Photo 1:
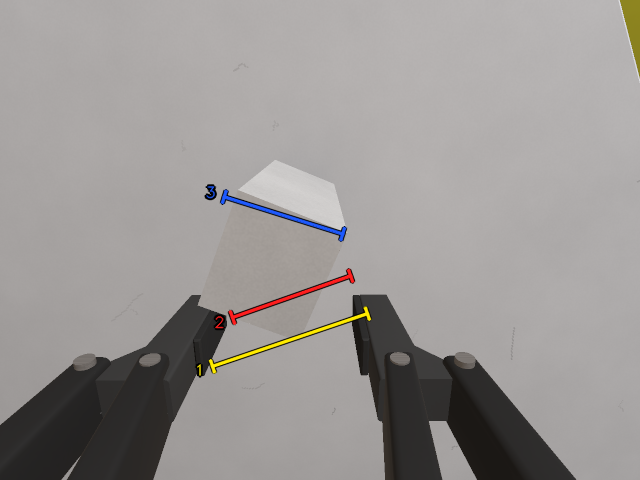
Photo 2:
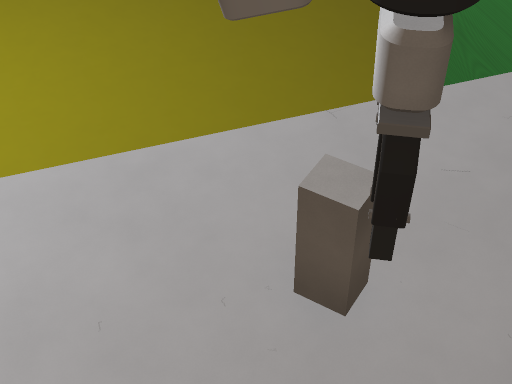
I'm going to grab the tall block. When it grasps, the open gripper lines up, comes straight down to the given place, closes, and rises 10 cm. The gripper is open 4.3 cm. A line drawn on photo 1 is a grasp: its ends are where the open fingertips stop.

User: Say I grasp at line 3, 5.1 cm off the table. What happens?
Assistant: It's held firmly, and lifts cleanly.
